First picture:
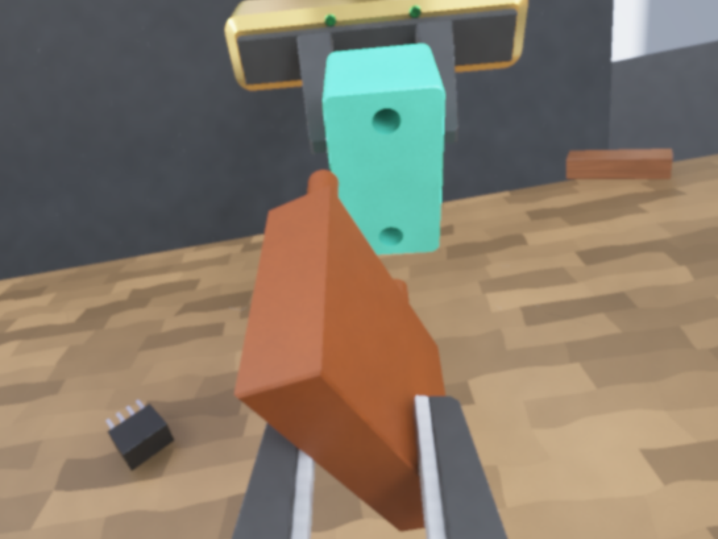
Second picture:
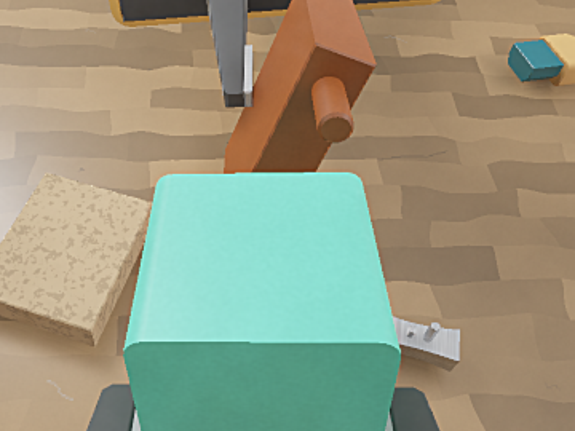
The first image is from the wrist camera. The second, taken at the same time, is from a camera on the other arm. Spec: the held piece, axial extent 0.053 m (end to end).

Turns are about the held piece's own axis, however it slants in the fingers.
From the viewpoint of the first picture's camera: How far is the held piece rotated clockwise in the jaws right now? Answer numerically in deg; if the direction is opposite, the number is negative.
-25
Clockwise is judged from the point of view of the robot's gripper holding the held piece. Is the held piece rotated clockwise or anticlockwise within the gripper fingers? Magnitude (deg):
Anticlockwise, 25 degrees
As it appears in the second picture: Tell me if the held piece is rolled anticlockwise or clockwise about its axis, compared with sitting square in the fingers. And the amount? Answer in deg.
Clockwise, 25 degrees
